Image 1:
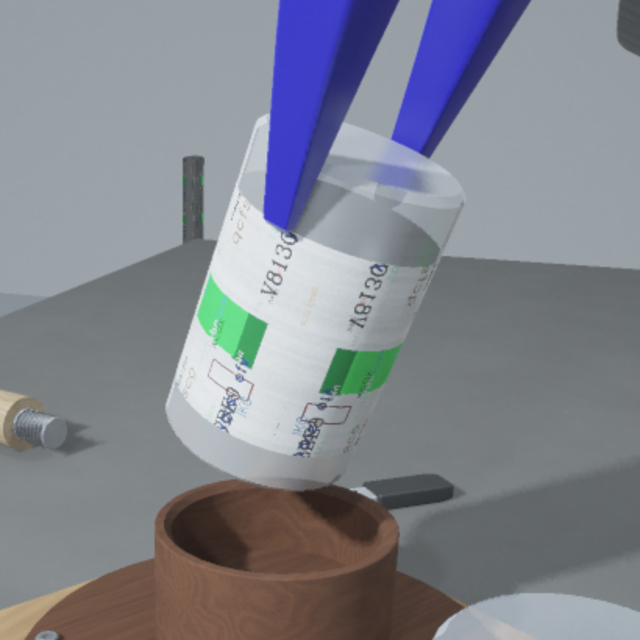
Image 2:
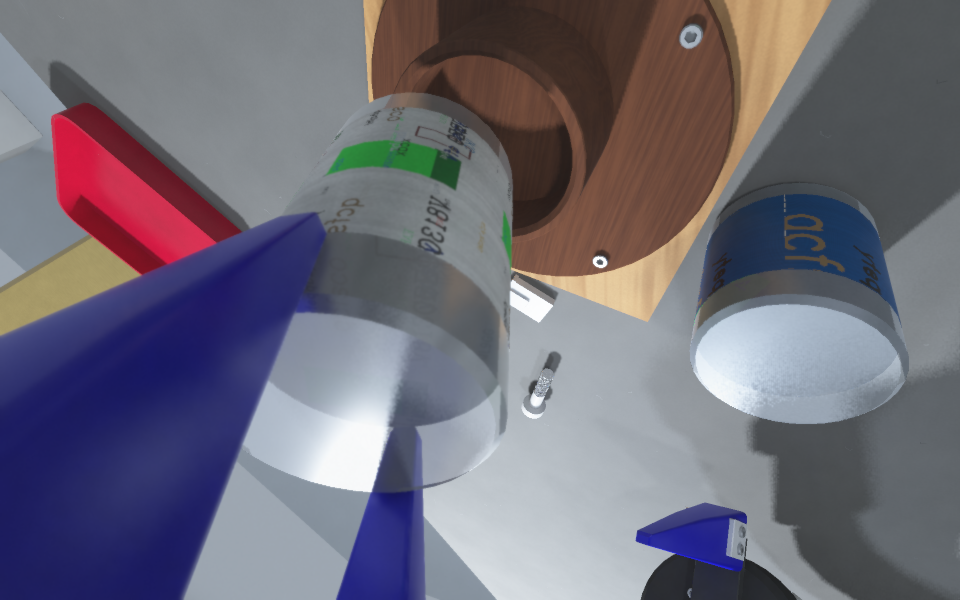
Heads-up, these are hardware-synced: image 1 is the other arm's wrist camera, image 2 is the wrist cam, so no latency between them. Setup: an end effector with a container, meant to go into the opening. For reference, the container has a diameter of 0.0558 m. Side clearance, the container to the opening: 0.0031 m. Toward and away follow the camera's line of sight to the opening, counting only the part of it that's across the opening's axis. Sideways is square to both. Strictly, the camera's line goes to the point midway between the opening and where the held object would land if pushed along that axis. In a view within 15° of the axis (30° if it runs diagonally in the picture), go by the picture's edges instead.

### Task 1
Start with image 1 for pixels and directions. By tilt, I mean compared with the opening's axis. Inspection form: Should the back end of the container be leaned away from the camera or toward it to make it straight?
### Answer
The back end should be leaned 11° away from the camera.
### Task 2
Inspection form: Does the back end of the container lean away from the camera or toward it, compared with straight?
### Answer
The back end leans 11° toward the camera.
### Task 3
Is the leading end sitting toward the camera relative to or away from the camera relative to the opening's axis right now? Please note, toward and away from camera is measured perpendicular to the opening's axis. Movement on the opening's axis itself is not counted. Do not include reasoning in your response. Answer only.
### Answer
Away
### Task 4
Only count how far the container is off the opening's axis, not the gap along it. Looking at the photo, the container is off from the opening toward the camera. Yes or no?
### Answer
No
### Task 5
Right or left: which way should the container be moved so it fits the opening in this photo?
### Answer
right
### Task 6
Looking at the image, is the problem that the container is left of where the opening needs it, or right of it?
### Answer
It's left of it.
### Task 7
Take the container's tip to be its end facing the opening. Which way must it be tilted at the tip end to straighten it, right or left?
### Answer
right
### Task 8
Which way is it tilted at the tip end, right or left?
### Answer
left
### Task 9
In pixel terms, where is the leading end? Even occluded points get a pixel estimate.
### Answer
[256, 436]
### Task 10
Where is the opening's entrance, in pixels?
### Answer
[276, 521]
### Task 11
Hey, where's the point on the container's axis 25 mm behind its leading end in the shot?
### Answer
[284, 363]
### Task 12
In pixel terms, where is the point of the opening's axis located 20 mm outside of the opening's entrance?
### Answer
[279, 458]
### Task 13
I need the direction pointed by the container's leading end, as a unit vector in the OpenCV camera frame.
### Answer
[-0.32, 0.82, 0.48]
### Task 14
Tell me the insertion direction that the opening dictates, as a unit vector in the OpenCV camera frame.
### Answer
[-0.03, 0.94, 0.33]
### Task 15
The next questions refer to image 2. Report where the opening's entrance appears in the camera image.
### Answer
[481, 155]
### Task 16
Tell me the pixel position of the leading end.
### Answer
[422, 182]
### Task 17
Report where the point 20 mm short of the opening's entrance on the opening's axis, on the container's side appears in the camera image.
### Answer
[455, 184]
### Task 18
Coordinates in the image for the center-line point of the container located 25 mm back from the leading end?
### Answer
[408, 227]
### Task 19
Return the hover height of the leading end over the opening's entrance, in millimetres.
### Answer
24
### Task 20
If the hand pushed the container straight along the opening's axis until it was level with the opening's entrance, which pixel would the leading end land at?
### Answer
[456, 148]
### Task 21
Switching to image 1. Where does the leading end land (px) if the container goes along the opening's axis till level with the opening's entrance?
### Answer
[254, 512]
